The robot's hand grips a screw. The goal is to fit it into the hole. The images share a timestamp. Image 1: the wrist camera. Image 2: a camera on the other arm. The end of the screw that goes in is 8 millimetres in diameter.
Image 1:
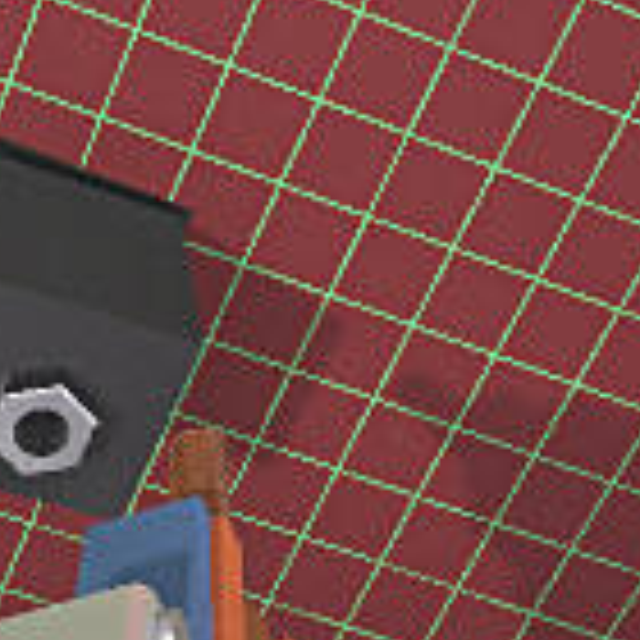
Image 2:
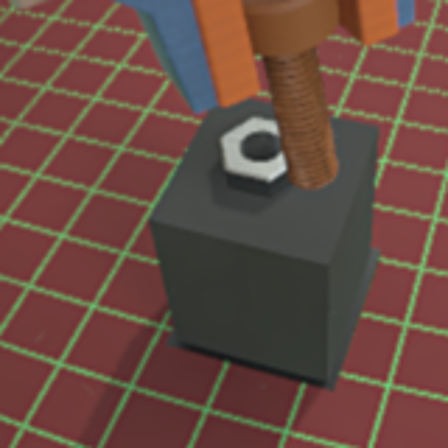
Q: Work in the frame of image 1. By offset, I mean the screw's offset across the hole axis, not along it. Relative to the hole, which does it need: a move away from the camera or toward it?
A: away
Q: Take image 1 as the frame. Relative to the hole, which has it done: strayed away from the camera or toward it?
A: toward
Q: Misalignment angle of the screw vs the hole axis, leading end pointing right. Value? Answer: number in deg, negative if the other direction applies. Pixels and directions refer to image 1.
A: 6
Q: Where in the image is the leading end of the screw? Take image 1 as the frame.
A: (199, 449)
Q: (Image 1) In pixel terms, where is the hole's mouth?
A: (41, 433)
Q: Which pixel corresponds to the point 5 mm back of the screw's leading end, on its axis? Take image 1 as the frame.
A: (199, 478)
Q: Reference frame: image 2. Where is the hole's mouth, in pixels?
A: (261, 146)
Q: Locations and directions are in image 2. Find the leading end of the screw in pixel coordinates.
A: (312, 172)
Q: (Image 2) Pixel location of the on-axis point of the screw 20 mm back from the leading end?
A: (292, 69)
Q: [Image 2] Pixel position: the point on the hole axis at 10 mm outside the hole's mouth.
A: (258, 107)
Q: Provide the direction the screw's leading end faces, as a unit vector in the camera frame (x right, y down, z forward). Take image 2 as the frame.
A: [0.12, 0.77, 0.63]
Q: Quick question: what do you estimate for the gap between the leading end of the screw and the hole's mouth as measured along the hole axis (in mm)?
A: 15.5
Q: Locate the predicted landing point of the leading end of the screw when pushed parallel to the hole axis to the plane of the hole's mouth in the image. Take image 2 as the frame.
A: (313, 234)
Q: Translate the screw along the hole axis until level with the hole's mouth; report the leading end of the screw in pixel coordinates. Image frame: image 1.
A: (188, 380)
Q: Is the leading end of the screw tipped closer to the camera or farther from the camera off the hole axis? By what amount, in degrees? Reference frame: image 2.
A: 5 degrees closer
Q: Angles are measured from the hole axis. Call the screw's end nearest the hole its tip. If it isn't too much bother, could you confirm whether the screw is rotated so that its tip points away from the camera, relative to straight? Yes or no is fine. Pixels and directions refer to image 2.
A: No
